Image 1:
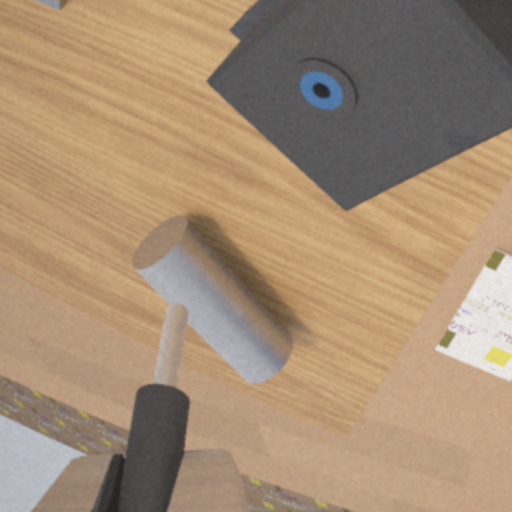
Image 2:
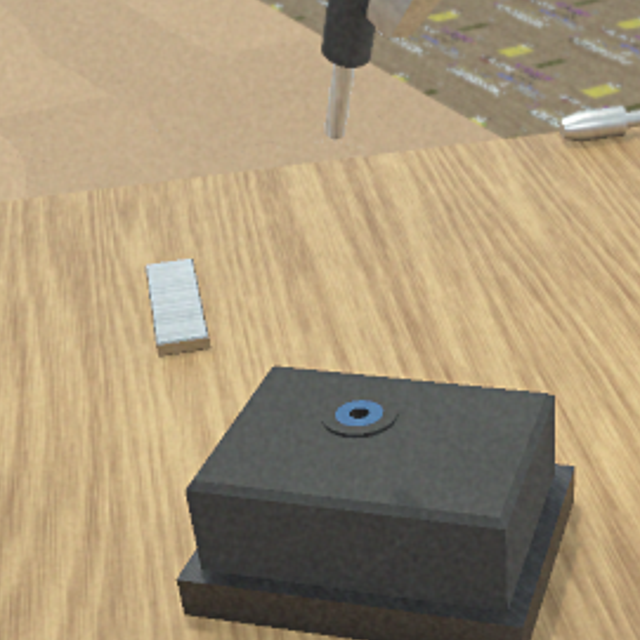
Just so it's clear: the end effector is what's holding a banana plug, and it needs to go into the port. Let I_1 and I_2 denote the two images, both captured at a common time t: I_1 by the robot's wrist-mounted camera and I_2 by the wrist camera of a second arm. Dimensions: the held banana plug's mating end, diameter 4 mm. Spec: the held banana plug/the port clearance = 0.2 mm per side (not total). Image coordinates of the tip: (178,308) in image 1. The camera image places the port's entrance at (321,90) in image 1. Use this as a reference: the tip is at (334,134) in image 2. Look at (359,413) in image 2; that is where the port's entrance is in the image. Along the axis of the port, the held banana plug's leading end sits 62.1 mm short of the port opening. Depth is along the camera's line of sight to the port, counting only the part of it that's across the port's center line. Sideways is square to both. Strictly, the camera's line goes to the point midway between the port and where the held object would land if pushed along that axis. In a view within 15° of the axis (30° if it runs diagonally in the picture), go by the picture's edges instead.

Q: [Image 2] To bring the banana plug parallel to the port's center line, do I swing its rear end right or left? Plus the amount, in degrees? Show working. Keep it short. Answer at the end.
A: Tip at (334,134)
20 mm back along its center line: (347,42)
If it were straight, that would be at (323,26)
The difference has a component of 22.0 px right
At about 5.6 px/mm, that's 22.0 / 5.6 = 3.9 mm
Its rear end leans asin(3.9 / 20) = 11° that way, so its tip points left
Answer: left, 11°

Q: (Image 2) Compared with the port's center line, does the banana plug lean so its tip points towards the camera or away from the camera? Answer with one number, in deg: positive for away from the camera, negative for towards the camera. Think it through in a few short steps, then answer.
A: If it were straight, the banana plug would be seen about 70° from end-on
It's seen about 53° from end-on
Its rear end leans 70 - 53 = 17° towards the camera, so its tip points away from the camera
Answer: 17

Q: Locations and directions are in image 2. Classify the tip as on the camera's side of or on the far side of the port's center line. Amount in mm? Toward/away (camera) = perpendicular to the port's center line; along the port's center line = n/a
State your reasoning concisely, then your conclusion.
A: Image 2: tip at (334,134), port at (359,413)
Image 1: tip at (178,308), port at (321,90)
Let g be the gap along the axis, d the offset away from image 2's camera, and s the offset to the right in image 2
s ≈ 0.6 mm
In image 2 it looks 52.9 mm out along the axis: 0.85 g + 0.53 d = 52.9
In image 1 it looks -0.6 mm across the axis (right is positive): -0.99 d - 0.12 s = -0.6
Solving: g = 61.9 mm, d = 0.5 mm
Answer: far side, 0.5 mm
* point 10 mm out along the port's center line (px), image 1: (302,118)
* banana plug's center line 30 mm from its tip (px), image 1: (153,467)
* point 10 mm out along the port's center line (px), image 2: (355,373)
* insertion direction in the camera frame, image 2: [0.04, 0.78, 0.62]
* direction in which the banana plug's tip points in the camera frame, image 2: [-0.19, 0.57, 0.80]
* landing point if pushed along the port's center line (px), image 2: (362,411)
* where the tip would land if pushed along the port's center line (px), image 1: (320,87)
